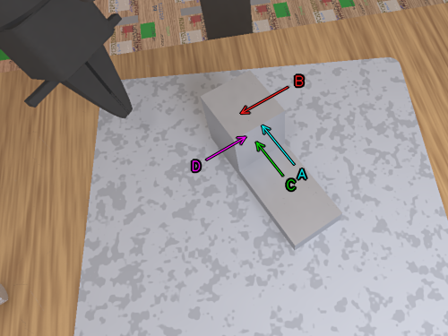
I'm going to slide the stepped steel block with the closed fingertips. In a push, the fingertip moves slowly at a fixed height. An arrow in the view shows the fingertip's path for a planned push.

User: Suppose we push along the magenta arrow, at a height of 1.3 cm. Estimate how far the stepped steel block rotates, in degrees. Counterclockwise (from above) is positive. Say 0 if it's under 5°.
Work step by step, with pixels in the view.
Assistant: The push goes from (206, 159) to (245, 137).
In the view, it goes mostly right.
The center of mass is at (256, 142). Projected to the push's height, it's at (256, 149).
The push's line passes above the center of mass.
Pushing right, above the center of mass, turns it clockwise.
Answer: -23
